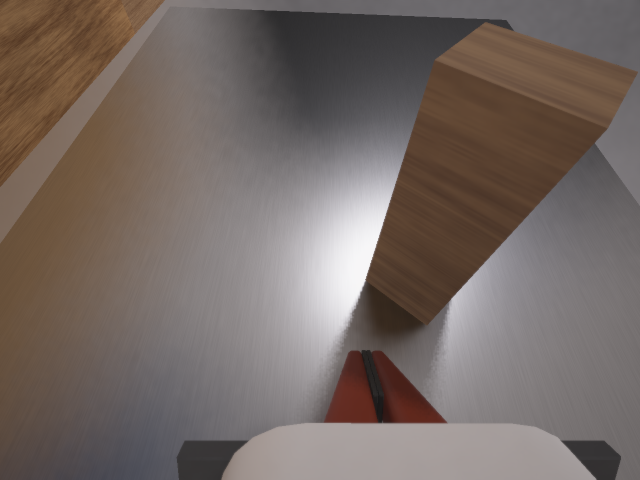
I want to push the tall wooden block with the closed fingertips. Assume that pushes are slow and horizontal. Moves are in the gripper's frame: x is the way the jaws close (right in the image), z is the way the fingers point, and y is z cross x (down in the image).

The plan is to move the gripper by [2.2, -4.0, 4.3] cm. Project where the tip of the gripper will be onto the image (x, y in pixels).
[395, 250]

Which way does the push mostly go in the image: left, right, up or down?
up

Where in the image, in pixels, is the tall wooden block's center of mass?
[448, 216]

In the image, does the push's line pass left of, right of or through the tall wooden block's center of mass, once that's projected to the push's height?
Left of it

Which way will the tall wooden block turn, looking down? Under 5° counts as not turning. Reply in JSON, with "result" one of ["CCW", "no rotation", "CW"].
{"result": "CW"}

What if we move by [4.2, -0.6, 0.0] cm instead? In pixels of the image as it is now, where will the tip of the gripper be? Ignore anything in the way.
[460, 351]

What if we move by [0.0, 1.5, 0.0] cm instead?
[364, 392]
